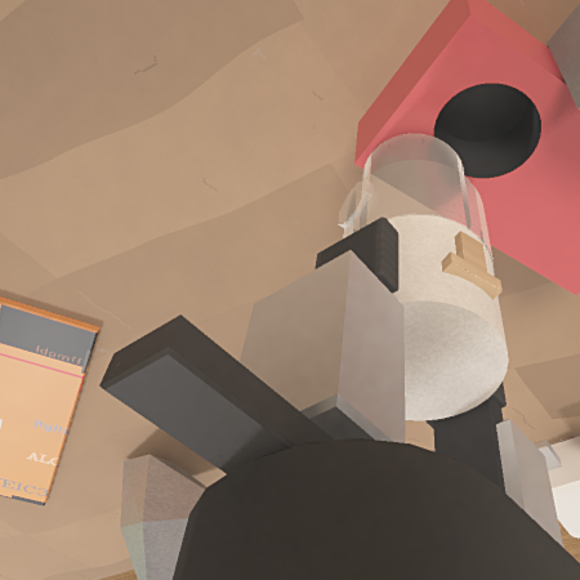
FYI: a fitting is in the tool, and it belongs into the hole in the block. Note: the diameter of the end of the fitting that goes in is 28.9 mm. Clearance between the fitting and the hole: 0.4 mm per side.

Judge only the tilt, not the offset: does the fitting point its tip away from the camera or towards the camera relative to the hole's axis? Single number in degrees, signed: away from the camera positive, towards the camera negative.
0
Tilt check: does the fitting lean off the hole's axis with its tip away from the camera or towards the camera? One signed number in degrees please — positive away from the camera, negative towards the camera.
0
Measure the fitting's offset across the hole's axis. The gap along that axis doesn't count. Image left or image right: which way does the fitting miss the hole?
Image left
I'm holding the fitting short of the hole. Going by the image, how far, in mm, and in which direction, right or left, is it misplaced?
22.1 mm, left
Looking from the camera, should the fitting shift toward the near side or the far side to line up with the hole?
Near side
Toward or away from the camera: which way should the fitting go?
Toward the camera
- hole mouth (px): [487, 133]
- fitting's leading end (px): [413, 175]
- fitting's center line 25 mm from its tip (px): [415, 227]
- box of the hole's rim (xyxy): [433, 83, 541, 178]
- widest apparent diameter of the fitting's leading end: 95 px
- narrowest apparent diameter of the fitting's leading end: 80 px
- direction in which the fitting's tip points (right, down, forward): [0.00, -0.60, 0.80]
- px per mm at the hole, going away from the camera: 3.2
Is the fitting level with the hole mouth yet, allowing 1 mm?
yes
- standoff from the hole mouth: 0.2 mm
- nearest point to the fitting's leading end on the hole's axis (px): [487, 133]
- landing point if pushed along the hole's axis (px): [413, 175]
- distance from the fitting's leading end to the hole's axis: 24.4 mm
